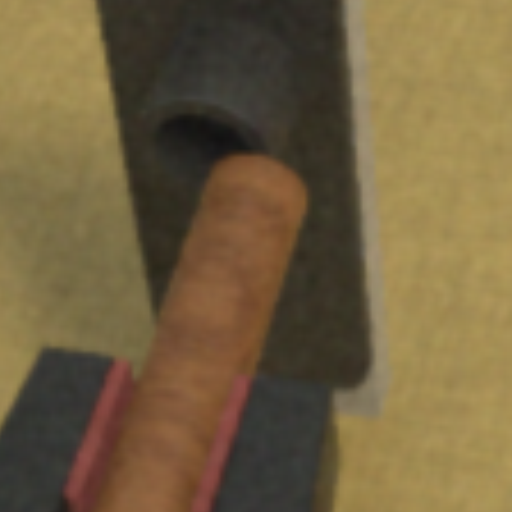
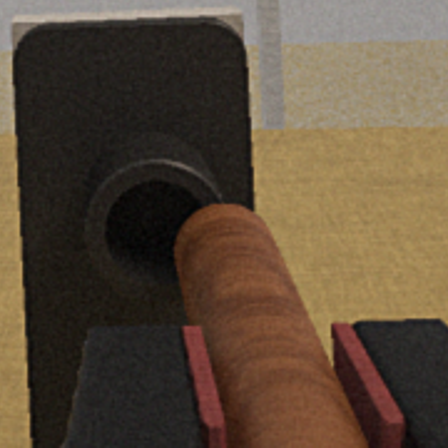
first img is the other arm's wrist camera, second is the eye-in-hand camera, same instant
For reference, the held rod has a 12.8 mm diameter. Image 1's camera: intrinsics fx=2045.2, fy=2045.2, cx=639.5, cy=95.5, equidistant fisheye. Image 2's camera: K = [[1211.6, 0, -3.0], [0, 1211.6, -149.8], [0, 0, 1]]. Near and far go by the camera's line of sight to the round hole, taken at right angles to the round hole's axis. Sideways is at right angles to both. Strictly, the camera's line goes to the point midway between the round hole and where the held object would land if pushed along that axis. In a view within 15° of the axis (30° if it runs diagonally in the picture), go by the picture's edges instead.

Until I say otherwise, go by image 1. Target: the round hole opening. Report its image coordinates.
[203, 153]
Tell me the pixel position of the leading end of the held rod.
[261, 180]
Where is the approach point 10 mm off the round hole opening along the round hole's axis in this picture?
[182, 207]
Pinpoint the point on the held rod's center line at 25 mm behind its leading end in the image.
[211, 329]
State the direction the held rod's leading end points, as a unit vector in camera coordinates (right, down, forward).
[0.12, -0.69, 0.72]
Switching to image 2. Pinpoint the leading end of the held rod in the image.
[223, 247]
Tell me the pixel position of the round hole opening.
[157, 232]
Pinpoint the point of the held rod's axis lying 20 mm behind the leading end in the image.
[245, 314]
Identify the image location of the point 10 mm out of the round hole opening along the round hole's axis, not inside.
[163, 258]
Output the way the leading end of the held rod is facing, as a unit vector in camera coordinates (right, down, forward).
[0.06, -0.04, 1.00]
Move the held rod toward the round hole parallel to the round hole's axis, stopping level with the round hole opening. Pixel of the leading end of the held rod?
[221, 242]
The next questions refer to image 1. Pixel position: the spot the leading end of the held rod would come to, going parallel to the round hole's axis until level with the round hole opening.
[265, 169]
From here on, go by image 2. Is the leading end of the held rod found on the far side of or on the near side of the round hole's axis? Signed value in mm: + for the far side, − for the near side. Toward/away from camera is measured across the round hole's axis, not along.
3.4
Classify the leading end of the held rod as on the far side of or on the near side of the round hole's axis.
Far side
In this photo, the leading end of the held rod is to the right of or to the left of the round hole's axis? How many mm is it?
7.6 mm right
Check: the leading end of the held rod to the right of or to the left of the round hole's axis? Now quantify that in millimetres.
7.6 mm right
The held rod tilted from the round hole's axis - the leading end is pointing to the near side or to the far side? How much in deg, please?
3° to the near side
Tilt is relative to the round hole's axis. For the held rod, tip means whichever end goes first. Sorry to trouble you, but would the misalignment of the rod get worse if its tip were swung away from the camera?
No
